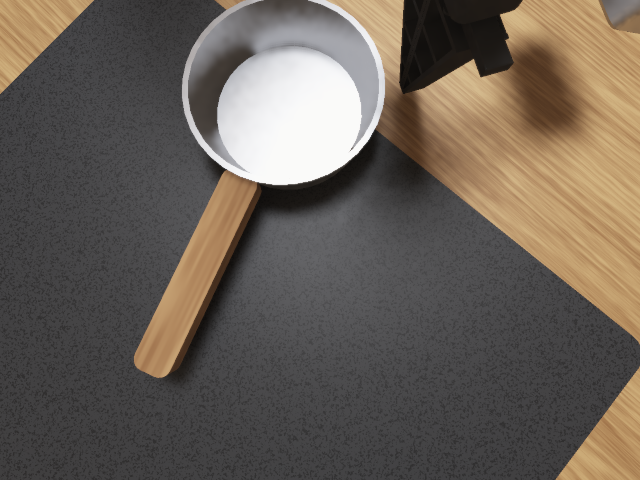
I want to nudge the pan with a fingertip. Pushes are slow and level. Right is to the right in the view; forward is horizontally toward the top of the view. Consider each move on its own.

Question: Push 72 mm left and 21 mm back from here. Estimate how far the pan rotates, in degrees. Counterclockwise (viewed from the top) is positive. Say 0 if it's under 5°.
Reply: 0

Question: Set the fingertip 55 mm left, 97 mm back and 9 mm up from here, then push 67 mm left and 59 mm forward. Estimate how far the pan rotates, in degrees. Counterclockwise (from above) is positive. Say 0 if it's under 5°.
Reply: -38

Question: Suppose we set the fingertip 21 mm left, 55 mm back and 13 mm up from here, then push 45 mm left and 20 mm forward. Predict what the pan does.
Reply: It slides along with almost no turn.

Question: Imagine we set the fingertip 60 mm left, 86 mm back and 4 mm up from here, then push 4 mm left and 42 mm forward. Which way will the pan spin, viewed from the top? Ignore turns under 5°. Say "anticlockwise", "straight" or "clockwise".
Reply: anticlockwise

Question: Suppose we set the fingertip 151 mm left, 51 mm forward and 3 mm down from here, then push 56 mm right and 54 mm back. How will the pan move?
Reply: It slides, and turns clockwise by about 10° (seen from above).

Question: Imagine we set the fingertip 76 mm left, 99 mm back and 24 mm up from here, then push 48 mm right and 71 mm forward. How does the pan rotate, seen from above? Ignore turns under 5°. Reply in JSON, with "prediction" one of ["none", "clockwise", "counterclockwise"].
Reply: {"prediction": "counterclockwise"}

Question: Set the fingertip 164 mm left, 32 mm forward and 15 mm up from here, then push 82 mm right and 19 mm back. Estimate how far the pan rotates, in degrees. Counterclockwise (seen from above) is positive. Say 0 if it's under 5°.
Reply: -34

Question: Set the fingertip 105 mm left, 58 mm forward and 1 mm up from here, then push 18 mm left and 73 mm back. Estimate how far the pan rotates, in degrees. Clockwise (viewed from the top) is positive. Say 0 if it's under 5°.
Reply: -29
